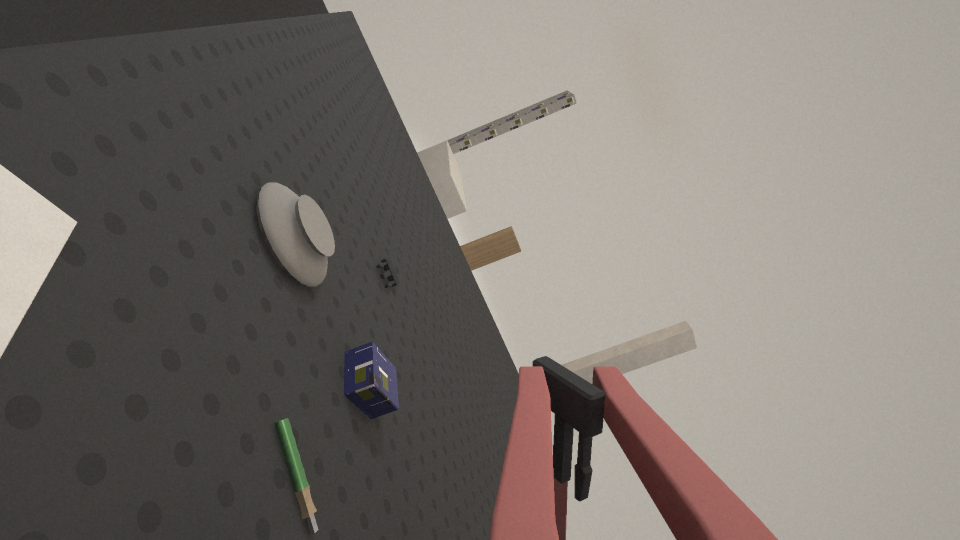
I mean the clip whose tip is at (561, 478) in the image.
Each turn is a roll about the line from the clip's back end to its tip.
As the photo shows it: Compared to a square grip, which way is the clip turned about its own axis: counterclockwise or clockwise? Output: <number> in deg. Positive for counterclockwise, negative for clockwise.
31
